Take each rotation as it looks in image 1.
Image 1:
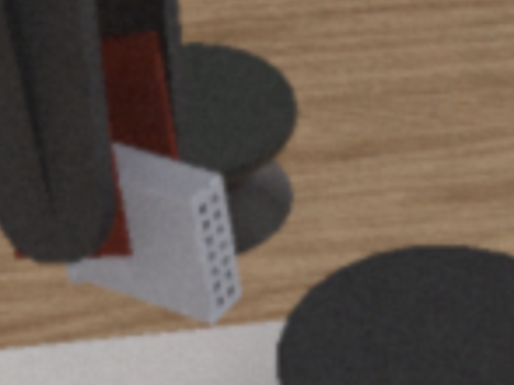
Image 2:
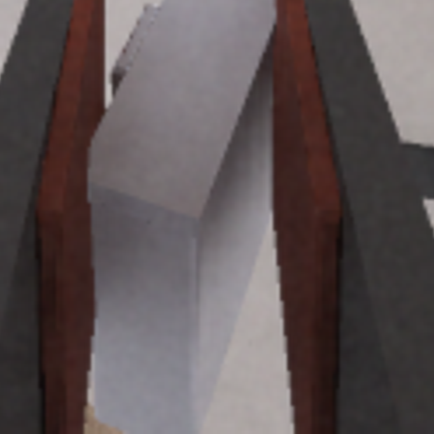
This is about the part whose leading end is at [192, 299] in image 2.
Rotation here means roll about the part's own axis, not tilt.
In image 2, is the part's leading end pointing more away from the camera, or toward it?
away
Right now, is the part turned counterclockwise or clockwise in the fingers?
counterclockwise
